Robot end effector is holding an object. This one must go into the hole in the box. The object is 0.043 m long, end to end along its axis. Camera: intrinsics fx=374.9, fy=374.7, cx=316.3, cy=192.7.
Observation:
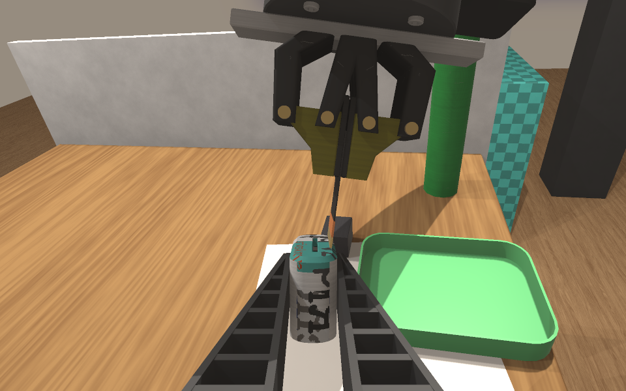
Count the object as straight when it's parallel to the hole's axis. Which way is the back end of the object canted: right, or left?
It's canted right.
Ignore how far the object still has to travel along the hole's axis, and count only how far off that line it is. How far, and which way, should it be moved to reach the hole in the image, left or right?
5.6 mm left
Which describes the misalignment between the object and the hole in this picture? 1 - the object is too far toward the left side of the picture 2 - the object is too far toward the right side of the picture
2
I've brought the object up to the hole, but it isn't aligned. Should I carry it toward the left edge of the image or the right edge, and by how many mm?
The left edge, 5.6 mm
